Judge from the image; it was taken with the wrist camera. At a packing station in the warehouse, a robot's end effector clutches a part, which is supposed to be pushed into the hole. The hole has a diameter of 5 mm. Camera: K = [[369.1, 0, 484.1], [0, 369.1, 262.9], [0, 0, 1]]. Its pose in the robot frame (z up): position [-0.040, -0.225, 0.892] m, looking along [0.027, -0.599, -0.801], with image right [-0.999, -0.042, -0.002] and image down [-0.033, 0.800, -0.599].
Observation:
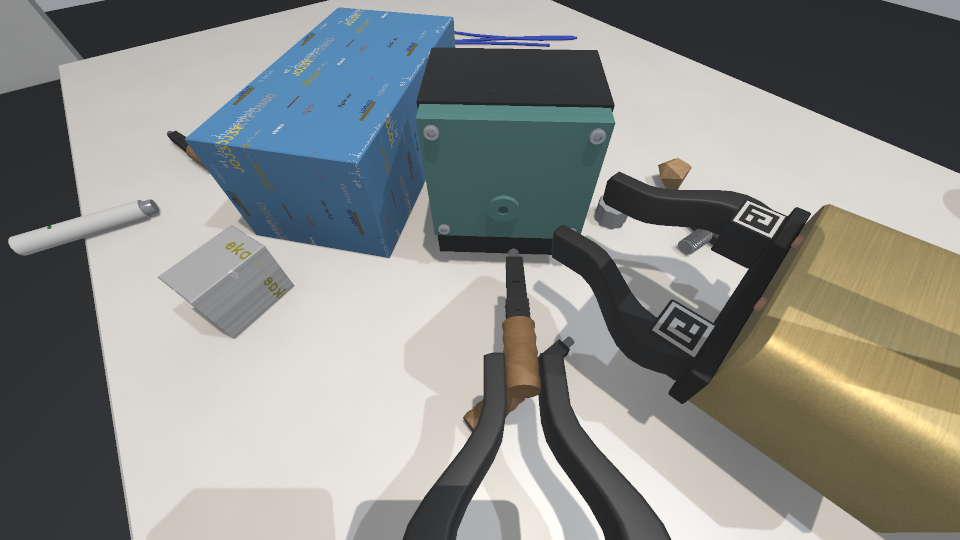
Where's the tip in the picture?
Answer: (513, 251)
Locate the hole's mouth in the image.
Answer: (503, 210)
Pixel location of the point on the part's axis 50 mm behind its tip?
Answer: (520, 355)
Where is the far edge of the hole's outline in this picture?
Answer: (503, 214)
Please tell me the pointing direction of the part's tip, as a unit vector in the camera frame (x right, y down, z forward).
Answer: [0.00, -0.75, 0.66]
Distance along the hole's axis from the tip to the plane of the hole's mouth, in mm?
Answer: 23.3 mm
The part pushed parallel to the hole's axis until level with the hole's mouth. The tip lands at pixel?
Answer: (513, 214)
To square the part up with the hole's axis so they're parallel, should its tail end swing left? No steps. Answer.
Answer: yes
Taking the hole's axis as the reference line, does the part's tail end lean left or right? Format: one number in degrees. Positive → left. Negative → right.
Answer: -3
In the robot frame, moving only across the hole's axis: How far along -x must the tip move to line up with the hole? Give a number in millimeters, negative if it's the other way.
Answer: -4.8
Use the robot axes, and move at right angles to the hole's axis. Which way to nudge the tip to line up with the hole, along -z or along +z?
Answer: +z
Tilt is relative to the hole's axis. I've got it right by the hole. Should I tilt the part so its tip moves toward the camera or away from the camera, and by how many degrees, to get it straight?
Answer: Tip toward the camera, 4°
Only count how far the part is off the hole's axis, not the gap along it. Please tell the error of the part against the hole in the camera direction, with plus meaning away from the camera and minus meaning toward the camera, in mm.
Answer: +2.2 mm
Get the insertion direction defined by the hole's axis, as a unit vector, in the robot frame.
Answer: [0.00, -1.00, 0.00]
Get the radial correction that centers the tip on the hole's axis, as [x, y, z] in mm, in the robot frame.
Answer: [4.8, 0.0, 2.0]
